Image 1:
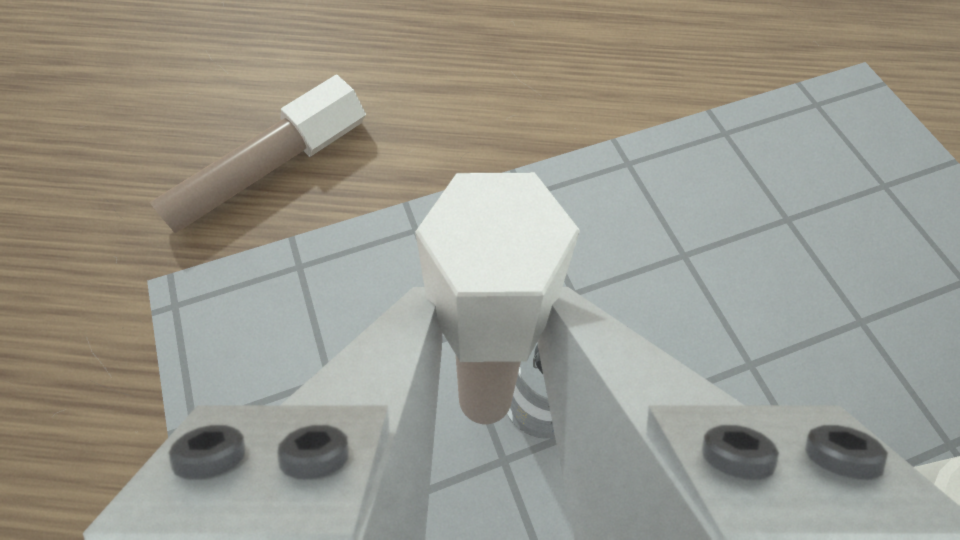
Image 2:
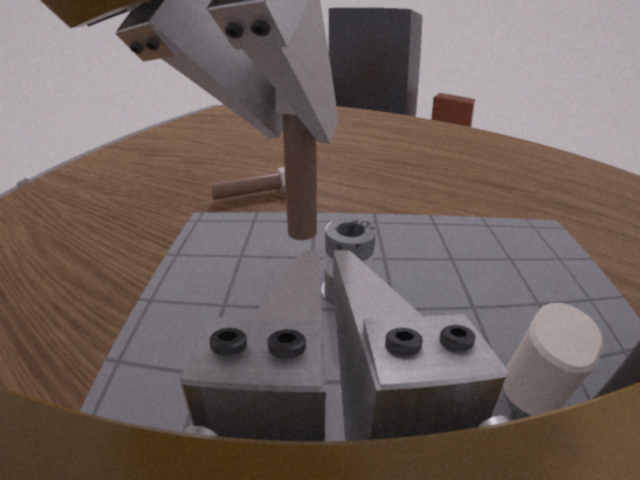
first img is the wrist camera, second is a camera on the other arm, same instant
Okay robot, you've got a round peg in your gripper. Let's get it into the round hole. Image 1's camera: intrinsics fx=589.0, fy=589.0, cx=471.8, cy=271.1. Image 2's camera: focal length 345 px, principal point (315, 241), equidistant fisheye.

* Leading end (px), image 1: (485, 397)
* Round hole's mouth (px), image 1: (560, 356)
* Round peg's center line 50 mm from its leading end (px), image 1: (489, 343)
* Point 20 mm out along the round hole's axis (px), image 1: (569, 334)
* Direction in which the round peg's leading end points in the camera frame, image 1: [0.00, 0.45, 0.89]
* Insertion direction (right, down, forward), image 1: [0.00, 0.45, 0.89]
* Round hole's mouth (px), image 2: (350, 229)
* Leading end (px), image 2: (302, 232)
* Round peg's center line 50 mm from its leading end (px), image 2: (300, 148)
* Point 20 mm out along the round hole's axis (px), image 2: (352, 198)
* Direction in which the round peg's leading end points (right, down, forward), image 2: [0.01, 0.84, 0.55]
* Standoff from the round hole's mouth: 0.2 mm
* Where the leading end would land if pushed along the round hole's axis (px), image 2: (302, 232)
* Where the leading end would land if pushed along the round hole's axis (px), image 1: (485, 397)
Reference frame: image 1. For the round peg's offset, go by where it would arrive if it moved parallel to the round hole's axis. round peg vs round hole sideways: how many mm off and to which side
19.8 mm, left
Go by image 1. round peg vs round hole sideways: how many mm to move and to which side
19.8 mm, right
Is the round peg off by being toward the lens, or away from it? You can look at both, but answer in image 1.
Toward the lens, 20.1 mm.
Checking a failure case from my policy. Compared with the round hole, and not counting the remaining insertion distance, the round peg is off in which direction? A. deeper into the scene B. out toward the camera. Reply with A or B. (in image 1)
B
